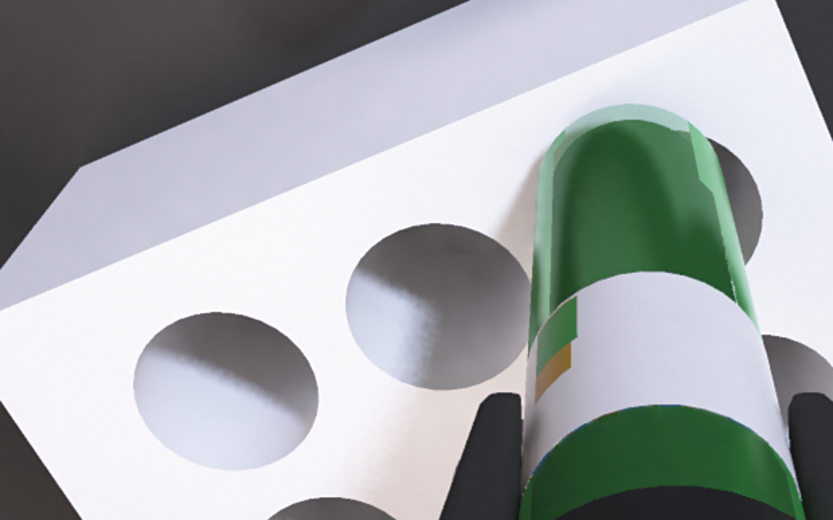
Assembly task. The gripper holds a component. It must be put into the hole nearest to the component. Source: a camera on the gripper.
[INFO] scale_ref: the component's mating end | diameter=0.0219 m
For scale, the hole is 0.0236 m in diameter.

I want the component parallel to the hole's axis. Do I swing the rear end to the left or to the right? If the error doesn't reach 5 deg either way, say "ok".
ok
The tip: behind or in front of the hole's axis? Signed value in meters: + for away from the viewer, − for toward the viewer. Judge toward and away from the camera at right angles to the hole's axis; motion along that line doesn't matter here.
-0.006
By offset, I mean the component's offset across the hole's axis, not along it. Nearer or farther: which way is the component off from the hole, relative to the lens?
Nearer
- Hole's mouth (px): (665, 219)
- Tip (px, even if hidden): (629, 187)
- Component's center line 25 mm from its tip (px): (639, 289)
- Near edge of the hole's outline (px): (655, 130)
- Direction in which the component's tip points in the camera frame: [0.00, -0.37, 0.93]
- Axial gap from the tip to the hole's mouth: 0.003 m
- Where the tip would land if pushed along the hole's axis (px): (628, 176)
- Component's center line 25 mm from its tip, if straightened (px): (639, 289)
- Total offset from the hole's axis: 0.007 m
